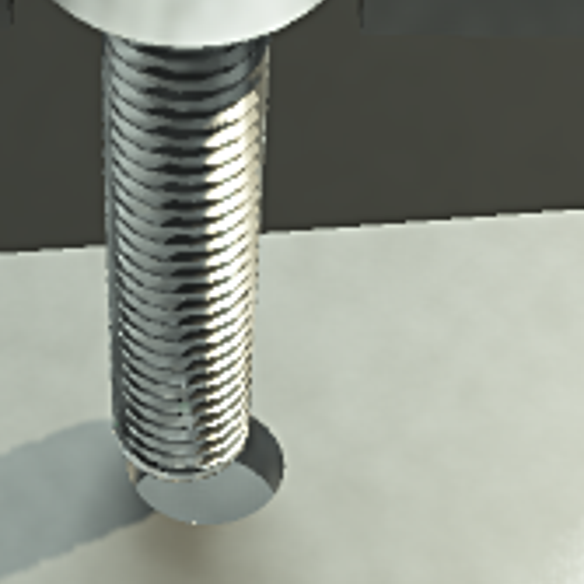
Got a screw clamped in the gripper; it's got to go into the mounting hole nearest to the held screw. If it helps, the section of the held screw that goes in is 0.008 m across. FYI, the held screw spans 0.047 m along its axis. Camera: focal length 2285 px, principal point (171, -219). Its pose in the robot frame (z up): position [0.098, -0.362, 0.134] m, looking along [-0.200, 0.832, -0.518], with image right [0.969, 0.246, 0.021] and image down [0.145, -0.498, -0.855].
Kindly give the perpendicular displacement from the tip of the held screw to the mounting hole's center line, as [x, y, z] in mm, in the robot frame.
[1.7, -0.7, 0.0]
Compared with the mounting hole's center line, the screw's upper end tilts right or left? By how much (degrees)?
0 degrees
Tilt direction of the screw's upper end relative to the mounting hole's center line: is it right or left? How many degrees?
0 degrees
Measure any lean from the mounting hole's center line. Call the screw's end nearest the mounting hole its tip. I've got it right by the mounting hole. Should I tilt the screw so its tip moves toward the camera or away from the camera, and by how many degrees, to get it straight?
Tip toward the camera, 12°
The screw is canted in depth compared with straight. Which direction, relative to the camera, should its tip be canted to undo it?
Toward the camera
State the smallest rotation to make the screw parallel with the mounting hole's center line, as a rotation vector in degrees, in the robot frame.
[-12, -2, 0]
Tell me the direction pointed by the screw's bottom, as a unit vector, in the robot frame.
[-0.04, 0.20, -0.98]
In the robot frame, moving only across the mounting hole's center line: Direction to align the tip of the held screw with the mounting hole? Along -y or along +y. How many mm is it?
0.7 mm -y
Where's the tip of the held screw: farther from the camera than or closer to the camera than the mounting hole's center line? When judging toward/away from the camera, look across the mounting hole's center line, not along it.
farther
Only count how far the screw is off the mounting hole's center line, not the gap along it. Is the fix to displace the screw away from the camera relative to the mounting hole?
No
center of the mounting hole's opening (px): (205, 462)
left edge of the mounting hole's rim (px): (127, 458)
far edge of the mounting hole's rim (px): (207, 403)
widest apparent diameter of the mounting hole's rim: 157 px
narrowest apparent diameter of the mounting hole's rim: 120 px
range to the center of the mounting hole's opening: 13.6 cm
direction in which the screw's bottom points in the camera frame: [0.00, 0.73, 0.68]
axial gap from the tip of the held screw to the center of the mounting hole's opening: 1.9 mm
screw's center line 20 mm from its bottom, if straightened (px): (189, 151)
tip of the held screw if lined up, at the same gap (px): (206, 438)
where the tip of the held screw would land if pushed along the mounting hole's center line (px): (179, 447)
